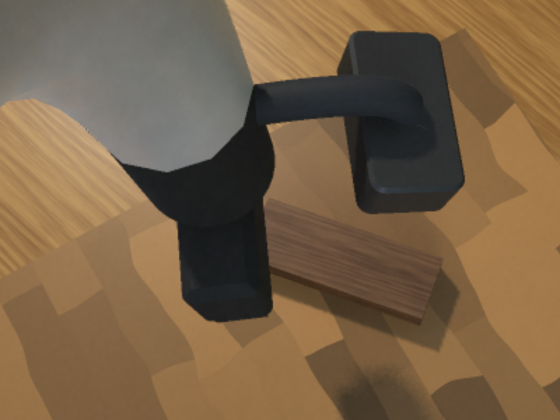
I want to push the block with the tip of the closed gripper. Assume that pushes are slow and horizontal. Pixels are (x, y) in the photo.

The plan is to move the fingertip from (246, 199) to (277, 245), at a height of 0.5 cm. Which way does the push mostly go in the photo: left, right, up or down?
down

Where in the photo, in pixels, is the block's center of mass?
(344, 262)

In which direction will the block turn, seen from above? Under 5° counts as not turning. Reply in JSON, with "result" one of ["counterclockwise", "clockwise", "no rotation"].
{"result": "counterclockwise"}
